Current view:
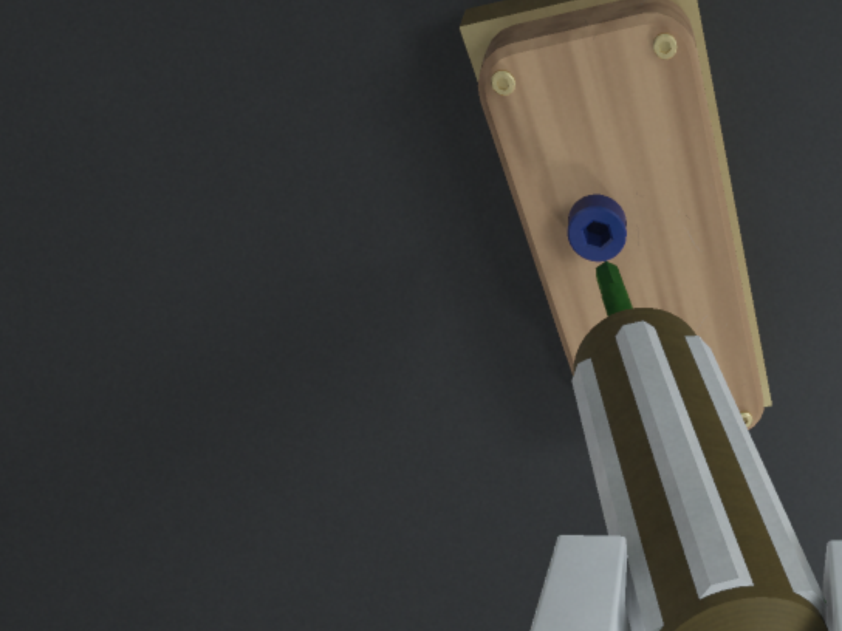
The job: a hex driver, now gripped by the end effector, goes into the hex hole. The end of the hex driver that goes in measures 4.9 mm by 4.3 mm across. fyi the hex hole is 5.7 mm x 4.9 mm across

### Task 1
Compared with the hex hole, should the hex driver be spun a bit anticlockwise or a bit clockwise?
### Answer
anticlockwise
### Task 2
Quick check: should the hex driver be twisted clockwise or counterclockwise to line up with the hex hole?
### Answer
counterclockwise
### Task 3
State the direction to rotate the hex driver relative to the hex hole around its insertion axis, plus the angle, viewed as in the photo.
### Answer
counterclockwise, 11°
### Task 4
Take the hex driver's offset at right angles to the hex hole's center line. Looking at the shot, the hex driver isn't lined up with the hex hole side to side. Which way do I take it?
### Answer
Left
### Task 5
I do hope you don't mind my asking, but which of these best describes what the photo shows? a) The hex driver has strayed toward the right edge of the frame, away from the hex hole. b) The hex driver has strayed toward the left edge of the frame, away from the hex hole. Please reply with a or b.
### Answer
a
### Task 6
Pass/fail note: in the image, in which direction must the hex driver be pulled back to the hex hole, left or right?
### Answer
Left
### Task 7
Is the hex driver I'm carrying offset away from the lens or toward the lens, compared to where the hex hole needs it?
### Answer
It's offset away from the lens.
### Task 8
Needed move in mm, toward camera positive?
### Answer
3.9 mm
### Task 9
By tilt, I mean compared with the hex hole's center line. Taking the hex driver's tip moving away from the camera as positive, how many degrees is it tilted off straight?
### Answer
3°
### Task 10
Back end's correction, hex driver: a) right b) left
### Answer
b
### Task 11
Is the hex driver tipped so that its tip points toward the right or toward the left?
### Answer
Its tip points toward the left.
